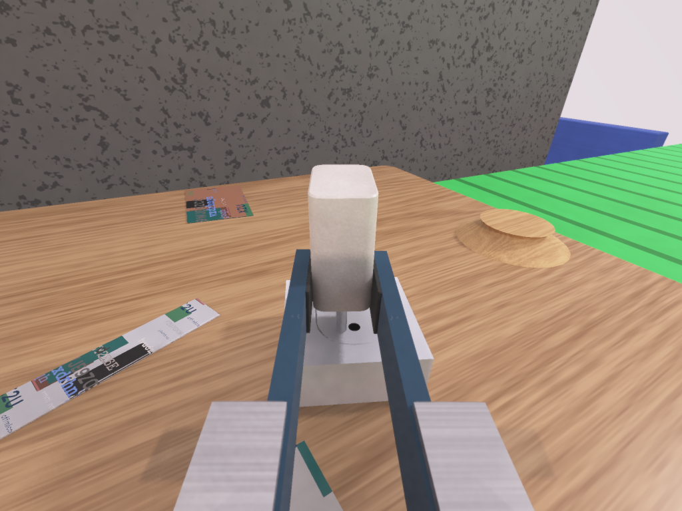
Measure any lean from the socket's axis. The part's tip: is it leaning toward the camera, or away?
away

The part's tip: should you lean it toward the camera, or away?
toward

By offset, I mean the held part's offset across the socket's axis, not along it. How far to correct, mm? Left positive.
-4.6 mm

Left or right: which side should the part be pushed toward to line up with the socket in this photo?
right

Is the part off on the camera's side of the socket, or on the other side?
the camera's side

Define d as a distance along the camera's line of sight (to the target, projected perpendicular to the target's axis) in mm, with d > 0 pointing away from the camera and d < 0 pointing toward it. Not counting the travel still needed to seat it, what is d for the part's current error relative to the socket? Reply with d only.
-2.4

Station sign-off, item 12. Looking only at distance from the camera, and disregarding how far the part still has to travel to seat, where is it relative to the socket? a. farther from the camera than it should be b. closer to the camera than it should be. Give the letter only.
b

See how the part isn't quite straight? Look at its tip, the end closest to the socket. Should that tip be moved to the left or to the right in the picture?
Left

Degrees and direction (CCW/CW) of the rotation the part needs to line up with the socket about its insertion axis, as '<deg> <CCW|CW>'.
5 CCW

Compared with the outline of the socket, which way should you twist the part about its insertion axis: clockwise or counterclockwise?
Twist it counterclockwise.

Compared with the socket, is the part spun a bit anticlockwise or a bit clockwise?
clockwise
